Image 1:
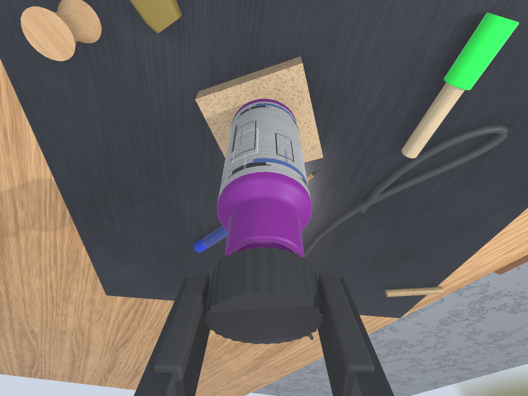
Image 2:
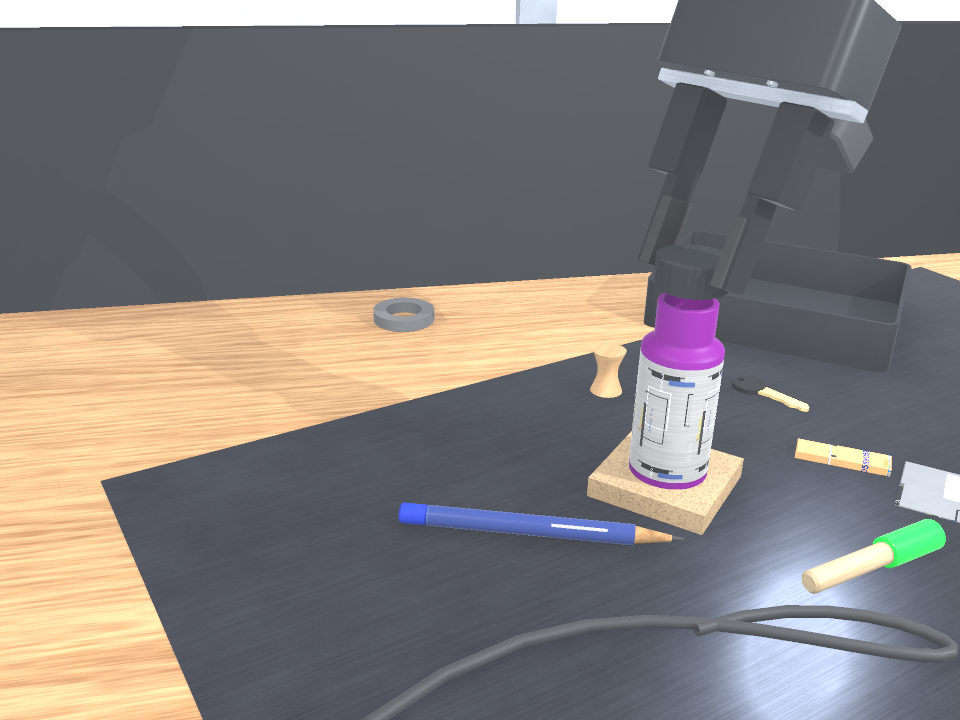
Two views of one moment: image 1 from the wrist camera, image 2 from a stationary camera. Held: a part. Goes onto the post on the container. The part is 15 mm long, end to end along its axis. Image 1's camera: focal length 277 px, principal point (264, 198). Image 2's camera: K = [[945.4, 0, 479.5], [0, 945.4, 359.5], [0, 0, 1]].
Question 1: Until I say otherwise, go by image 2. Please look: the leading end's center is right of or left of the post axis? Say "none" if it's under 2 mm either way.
none
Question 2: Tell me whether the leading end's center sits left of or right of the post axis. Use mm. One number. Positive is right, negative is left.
0
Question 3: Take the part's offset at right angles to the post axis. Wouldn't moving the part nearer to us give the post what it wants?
Yes
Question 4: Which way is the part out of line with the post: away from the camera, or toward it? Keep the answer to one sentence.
It is out of line away from the camera.
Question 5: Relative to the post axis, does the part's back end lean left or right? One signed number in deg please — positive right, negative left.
0
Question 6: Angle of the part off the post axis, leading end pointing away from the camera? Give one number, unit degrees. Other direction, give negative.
0
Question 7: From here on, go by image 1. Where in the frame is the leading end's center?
(263, 279)
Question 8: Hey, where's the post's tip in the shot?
(264, 262)
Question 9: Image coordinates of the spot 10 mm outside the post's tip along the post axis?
(264, 286)
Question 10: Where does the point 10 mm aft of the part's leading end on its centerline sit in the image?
(263, 306)
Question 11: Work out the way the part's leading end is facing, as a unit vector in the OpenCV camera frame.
[0.00, -0.68, 0.73]
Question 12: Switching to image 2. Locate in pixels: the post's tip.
(688, 300)
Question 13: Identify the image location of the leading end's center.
(691, 285)
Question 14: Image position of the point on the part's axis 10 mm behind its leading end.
(693, 266)
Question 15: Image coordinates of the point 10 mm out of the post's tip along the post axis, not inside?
(691, 281)
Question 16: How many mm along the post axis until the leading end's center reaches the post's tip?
7 mm
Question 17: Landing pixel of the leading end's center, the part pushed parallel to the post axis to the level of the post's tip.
(689, 299)
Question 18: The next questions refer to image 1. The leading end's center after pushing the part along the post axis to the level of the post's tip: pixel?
(263, 261)
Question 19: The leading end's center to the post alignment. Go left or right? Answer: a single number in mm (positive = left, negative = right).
0
